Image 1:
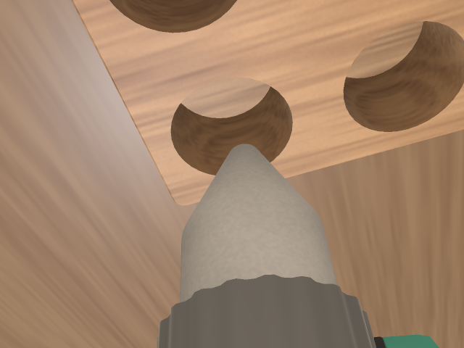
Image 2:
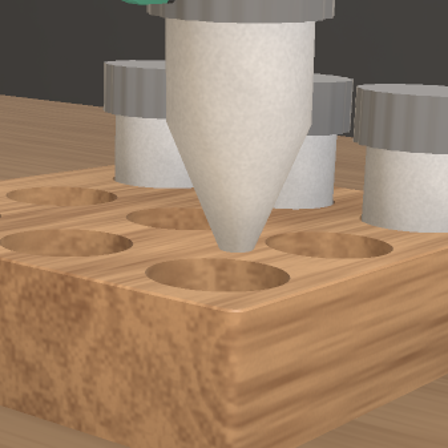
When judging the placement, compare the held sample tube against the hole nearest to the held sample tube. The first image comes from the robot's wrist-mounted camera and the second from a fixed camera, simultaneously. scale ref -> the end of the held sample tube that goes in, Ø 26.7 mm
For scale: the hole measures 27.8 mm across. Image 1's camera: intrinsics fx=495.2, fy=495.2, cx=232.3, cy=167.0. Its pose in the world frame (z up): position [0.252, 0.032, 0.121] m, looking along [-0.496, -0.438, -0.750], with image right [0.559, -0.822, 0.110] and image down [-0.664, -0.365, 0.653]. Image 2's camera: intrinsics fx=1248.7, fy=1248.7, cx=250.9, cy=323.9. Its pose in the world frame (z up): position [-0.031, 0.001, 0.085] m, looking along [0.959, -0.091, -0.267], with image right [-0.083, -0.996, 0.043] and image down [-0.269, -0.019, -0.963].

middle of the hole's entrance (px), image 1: (232, 130)
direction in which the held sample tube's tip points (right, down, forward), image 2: [-0.02, 0.94, 0.33]
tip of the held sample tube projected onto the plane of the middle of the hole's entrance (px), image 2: (235, 276)
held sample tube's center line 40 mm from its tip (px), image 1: (260, 317)
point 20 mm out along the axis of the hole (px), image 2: (221, 170)
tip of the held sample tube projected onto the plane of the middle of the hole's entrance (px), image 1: (241, 140)
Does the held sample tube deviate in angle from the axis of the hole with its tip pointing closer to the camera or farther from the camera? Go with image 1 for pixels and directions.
closer
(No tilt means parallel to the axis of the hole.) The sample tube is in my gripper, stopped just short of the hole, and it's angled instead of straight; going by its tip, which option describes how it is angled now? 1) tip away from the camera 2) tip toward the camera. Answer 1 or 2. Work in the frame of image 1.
2
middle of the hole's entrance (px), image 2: (217, 274)
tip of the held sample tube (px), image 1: (244, 155)
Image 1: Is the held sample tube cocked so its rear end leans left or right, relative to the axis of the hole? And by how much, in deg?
left, 4°
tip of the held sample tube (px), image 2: (236, 247)
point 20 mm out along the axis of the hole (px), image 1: (243, 191)
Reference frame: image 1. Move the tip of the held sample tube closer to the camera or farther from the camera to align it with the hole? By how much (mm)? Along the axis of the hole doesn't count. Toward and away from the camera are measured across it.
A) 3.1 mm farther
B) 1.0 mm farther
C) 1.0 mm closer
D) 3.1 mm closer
D
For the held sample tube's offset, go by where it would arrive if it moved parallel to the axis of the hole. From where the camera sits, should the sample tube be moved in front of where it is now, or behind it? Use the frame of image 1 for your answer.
in front
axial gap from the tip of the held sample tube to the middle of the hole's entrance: 5.5 mm
